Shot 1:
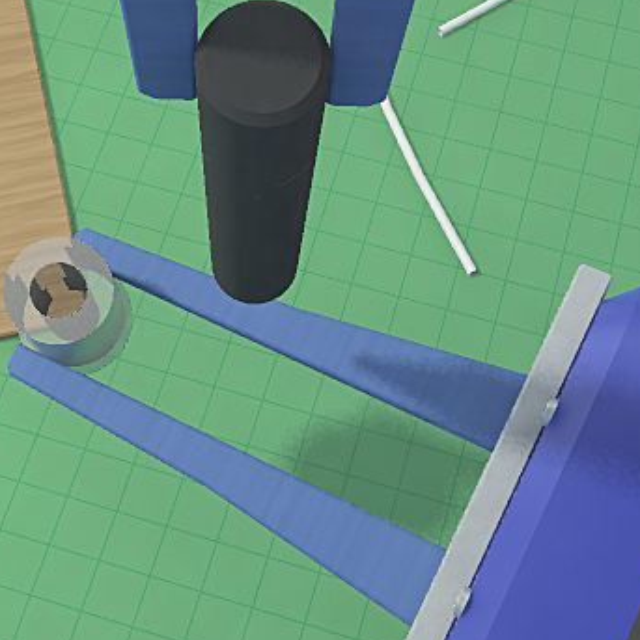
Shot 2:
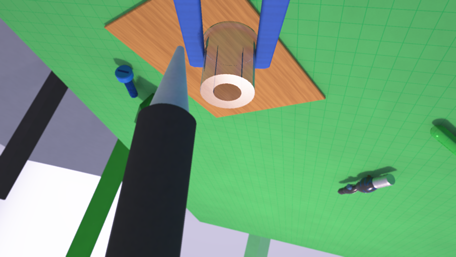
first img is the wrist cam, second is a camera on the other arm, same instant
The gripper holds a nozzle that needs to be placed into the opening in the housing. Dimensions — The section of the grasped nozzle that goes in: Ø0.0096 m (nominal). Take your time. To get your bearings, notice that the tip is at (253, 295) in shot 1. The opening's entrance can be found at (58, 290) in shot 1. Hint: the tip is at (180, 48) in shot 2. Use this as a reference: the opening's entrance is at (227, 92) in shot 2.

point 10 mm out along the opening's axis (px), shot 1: (50, 276)
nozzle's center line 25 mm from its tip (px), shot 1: (254, 257)
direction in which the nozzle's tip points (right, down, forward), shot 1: [0.02, 0.20, 0.98]
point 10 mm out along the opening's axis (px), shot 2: (225, 116)
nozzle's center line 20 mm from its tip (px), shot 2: (168, 114)
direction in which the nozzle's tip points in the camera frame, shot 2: [0.05, -0.85, 0.53]
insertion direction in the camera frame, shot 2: [0.05, -0.85, 0.53]
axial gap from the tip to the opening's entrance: 12 mm
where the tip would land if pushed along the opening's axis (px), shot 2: (185, 17)
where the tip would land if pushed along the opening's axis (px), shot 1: (252, 311)
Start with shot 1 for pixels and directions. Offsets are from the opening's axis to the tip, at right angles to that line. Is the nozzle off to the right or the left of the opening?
It's off to the right.
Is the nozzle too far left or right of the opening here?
right
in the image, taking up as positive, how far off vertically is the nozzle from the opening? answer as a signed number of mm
-4 mm
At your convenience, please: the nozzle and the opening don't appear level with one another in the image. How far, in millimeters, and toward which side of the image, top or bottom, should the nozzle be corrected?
Toward the top, 4 mm
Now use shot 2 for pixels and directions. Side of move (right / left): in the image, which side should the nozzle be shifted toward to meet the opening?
Right
